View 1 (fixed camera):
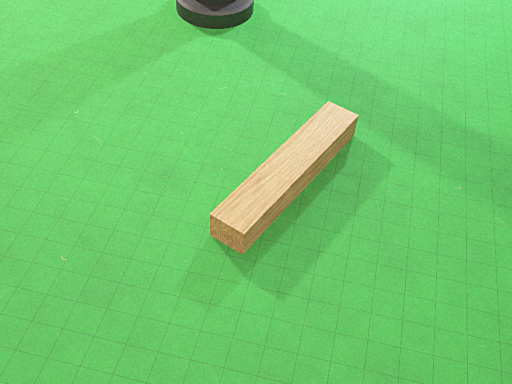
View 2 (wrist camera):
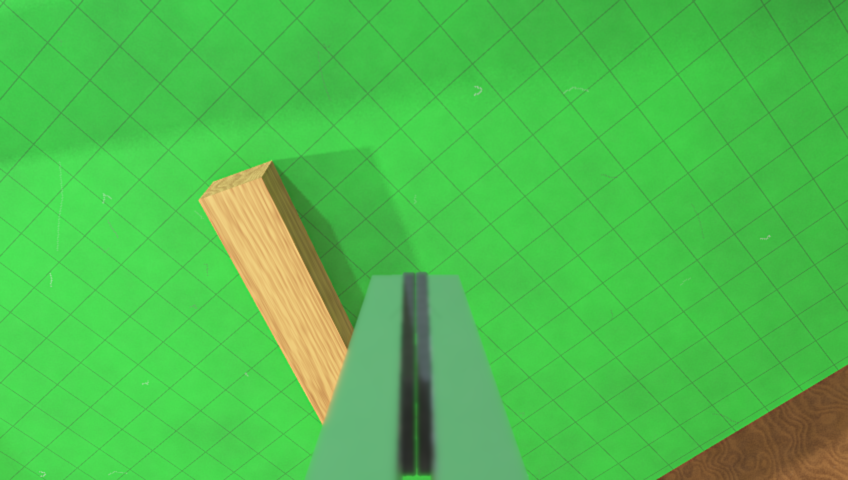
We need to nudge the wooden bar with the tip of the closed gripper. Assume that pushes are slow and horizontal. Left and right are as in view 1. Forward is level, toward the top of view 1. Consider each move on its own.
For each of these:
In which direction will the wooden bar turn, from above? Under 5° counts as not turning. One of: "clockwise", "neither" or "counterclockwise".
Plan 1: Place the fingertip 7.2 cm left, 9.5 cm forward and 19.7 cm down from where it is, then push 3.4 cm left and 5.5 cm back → neither
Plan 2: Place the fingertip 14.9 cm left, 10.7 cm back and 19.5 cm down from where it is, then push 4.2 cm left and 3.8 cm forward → clockwise
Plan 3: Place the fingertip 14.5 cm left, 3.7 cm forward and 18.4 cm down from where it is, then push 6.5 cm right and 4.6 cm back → clockwise
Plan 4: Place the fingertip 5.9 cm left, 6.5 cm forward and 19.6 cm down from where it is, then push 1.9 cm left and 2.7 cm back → neither
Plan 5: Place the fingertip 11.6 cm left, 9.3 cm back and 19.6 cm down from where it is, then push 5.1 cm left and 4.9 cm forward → clockwise
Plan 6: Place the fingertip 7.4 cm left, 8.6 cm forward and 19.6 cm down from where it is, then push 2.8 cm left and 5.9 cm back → neither
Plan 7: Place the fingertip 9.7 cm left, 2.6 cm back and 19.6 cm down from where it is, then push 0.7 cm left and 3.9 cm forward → counterclockwise
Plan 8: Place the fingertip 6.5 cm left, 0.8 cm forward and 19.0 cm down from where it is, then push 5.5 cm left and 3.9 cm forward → counterclockwise
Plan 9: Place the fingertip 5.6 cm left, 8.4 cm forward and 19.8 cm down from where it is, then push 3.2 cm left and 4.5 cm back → neither
